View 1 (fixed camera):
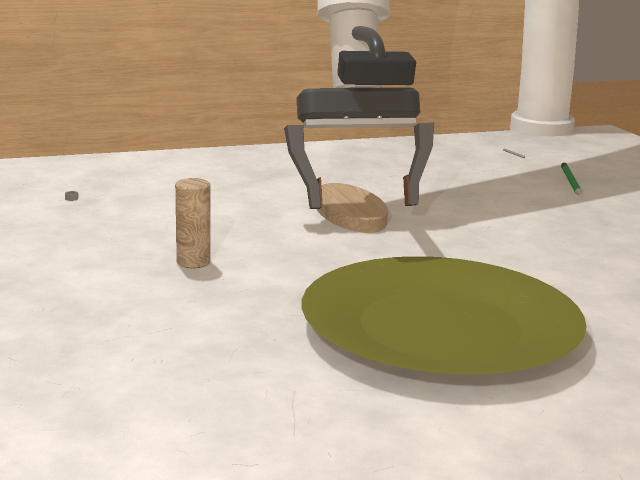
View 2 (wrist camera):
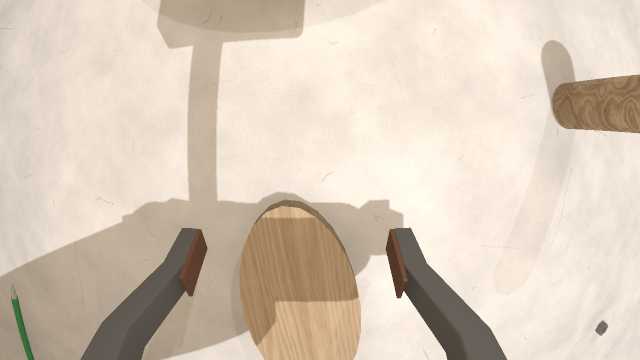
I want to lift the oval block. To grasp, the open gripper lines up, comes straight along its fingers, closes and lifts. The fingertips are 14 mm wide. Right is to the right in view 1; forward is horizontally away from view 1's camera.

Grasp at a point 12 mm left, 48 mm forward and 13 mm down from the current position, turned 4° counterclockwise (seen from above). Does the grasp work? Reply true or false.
true
